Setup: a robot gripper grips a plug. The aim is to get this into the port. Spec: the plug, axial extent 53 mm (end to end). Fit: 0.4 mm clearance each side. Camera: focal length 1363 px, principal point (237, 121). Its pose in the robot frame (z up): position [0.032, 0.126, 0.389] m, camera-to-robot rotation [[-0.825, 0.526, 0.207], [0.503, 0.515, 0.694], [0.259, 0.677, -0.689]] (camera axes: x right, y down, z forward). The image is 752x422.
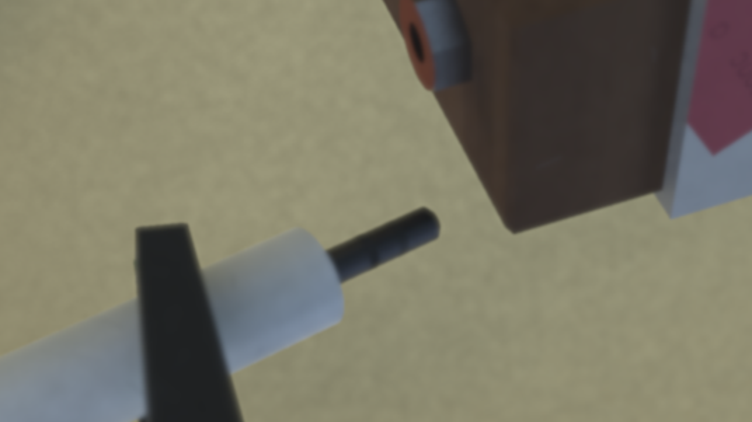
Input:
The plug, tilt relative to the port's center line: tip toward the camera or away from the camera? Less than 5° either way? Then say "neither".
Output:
away

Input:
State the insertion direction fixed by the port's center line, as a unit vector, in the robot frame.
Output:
[-0.91, 0.41, 0.00]

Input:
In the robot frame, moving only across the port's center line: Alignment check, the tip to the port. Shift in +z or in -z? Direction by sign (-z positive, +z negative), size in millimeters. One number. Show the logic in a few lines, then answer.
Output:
Move down in the image ≈ -17.4 mm, along [0.27, 0.60, 0.75]
Move away from the camera ≈ -1.8 mm, along [0.31, 0.69, -0.66]
z: -17.4 × 0.75 + -1.8 × -0.66 = -11.9 mm
Final answer: 11.9

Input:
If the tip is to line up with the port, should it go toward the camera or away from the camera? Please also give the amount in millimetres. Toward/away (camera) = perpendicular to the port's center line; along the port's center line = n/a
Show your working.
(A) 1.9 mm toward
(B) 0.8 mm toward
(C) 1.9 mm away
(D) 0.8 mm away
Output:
Tip at (432, 221), port at (417, 42)
Gap along the axis ≈ 3.1 mm
Pushed straight in, it lands at (462, 212)
Its miss has a component of 4.4 px away from the camera
Scale that way ≈ 2.36 px/mm
Offset = 4.4 / 2.36 = 1.9 mm
Final answer: A

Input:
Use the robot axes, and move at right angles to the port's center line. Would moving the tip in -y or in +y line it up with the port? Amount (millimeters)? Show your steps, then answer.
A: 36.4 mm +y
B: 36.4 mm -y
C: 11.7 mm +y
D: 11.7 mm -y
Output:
Move down in the image ≈ -17.4 mm, along [0.27, 0.60, 0.75]
Move away from the camera ≈ -1.8 mm, along [0.31, 0.69, -0.66]
y: -17.4 × 0.6 + -1.8 × 0.69 = -11.7 mm
Final answer: D

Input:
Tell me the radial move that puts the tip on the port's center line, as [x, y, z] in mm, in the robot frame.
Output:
[-5.2, -11.7, -11.9]

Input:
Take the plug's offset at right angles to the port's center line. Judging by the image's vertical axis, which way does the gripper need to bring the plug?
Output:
Up

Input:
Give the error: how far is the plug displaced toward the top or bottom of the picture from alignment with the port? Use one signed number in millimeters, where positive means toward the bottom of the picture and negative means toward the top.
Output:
+17.4 mm

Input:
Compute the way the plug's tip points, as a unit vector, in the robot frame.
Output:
[-0.81, 0.52, -0.27]
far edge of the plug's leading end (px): (427, 222)
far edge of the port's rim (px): (412, 45)
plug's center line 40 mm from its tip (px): (67, 389)
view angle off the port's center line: 77°
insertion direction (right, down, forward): [0.96, -0.27, 0.09]
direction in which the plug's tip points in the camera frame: [0.86, -0.34, 0.38]
